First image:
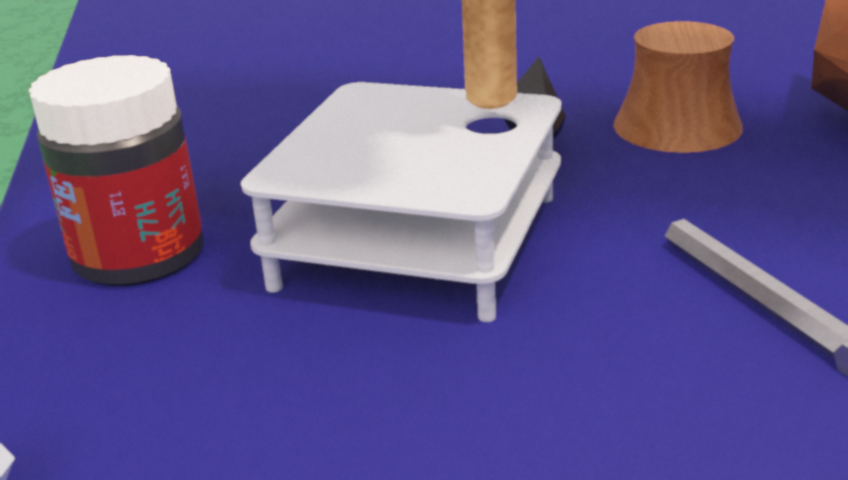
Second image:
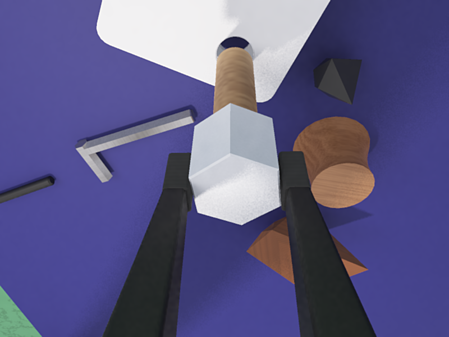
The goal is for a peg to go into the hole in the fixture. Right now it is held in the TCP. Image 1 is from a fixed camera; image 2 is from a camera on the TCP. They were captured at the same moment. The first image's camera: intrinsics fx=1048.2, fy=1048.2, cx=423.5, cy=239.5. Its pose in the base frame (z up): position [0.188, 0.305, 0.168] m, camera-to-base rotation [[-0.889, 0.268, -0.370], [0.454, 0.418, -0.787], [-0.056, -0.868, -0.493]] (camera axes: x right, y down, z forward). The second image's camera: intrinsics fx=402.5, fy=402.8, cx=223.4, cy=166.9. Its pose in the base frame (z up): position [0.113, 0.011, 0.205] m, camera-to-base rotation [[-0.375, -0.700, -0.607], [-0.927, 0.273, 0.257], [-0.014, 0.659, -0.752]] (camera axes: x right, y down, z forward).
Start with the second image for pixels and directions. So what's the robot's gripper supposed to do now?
It's lined up and straight, so guide it straight in.
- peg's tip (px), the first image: [491, 101]
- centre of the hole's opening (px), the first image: [491, 123]
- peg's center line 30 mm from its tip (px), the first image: [488, 7]
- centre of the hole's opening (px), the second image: [234, 55]
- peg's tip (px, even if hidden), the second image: [234, 62]
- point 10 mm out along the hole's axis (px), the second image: [235, 65]
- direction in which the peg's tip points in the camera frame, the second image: [0.01, -0.66, 0.75]
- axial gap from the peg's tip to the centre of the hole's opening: 7 mm
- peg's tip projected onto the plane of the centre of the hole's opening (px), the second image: [234, 55]
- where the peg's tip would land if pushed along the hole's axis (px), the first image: [491, 123]
